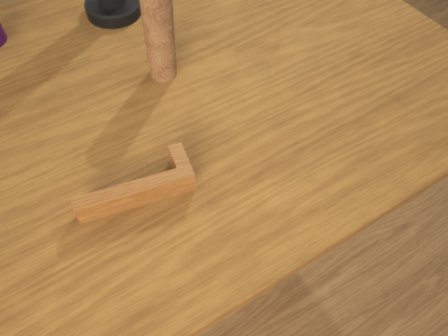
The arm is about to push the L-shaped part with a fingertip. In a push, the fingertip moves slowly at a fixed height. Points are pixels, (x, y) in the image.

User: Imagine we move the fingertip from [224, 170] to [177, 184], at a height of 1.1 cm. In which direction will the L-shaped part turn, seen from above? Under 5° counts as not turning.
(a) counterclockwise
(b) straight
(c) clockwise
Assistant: b
